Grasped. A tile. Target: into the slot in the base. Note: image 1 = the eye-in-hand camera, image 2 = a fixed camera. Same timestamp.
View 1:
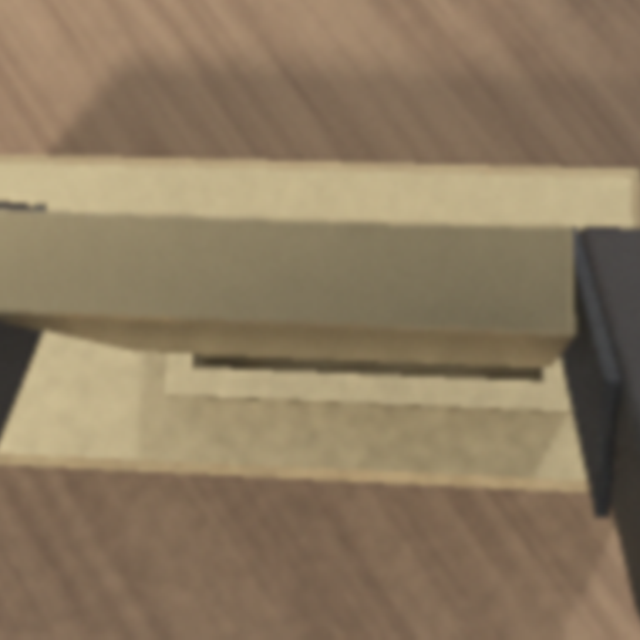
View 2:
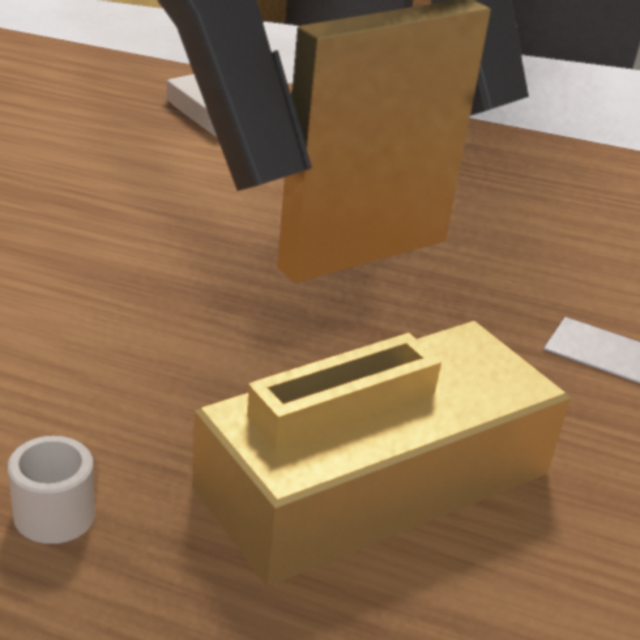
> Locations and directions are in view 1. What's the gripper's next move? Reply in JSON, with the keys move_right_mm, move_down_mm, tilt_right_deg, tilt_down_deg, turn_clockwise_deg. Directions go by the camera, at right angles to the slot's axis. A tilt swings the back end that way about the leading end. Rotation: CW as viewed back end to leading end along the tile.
{"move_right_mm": -0.1, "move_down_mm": 0.0, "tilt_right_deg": 0, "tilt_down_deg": 0, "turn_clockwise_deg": 0}

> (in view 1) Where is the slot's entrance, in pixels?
x=366, y=341

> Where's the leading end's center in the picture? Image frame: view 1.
x=340, y=322

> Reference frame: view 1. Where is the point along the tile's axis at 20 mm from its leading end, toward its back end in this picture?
x=314, y=303

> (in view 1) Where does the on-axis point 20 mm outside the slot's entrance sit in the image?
x=348, y=328

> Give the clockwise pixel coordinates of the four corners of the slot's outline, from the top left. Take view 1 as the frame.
x=195, y=302, x=543, y=314, x=543, y=382, x=191, y=368

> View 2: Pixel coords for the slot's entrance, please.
x=347, y=372

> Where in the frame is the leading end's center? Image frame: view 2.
x=363, y=254

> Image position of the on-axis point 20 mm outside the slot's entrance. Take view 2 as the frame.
x=358, y=291

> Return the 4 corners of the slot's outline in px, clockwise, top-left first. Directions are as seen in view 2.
x=266, y=387, x=406, y=342, x=424, y=358, x=282, y=404

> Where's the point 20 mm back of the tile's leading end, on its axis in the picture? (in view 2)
x=376, y=158

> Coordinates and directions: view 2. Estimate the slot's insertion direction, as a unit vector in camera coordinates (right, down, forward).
[-0.03, 0.78, 0.62]

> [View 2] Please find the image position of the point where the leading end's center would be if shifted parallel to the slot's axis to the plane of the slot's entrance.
x=346, y=372

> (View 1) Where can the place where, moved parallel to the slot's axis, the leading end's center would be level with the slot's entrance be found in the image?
x=367, y=341
